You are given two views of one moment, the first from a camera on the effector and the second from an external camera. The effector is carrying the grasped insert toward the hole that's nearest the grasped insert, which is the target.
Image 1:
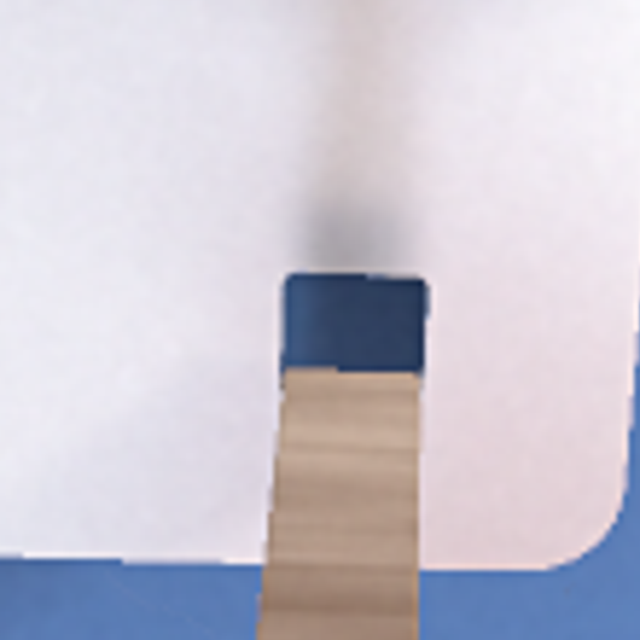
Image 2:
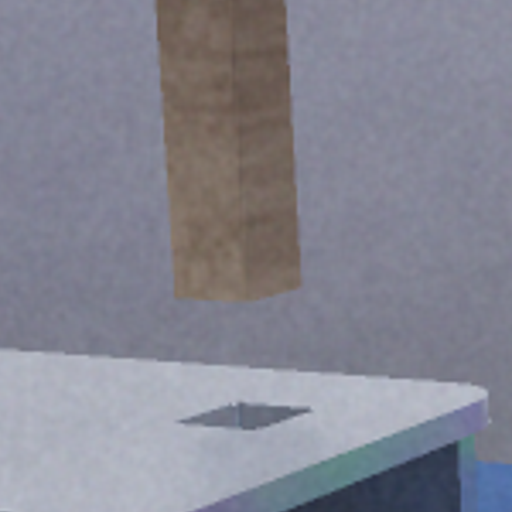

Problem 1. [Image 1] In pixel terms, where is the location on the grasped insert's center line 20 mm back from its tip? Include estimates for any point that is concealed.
(339, 617)
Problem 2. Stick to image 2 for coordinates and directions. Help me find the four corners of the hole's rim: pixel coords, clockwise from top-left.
(170, 422), (236, 401), (318, 408), (256, 429)
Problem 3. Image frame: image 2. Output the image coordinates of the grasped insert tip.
(239, 292)
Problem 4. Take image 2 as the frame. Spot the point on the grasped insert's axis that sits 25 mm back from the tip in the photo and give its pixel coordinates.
(222, 24)
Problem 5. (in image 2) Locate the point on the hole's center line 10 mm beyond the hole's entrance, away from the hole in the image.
(239, 310)
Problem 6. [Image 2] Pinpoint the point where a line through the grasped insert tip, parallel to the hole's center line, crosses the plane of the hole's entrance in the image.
(246, 415)
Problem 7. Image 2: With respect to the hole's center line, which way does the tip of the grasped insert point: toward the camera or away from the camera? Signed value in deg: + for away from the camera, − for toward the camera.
0
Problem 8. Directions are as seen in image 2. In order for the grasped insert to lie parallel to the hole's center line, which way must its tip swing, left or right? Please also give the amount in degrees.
0 deg
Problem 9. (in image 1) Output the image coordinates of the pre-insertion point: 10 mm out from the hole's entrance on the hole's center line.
(350, 416)
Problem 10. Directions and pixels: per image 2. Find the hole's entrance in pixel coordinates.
(245, 415)
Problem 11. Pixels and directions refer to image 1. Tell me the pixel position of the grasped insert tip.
(350, 430)
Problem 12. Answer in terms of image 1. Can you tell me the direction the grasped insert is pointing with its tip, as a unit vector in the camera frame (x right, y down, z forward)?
[-0.03, -0.40, 0.92]
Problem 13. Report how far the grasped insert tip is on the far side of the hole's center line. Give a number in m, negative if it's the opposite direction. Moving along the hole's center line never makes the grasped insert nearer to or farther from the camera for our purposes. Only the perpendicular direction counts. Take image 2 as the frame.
0.000
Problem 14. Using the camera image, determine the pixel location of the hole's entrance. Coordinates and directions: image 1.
(353, 339)
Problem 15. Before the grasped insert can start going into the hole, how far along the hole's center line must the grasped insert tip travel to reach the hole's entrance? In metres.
0.012 m
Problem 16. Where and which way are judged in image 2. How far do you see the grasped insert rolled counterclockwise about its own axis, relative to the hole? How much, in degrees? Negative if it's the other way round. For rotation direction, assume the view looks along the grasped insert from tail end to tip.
0
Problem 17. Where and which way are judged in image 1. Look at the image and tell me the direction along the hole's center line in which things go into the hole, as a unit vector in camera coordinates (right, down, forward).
[-0.04, -0.40, 0.92]
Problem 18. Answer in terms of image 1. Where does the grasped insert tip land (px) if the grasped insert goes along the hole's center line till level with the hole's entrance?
(353, 339)
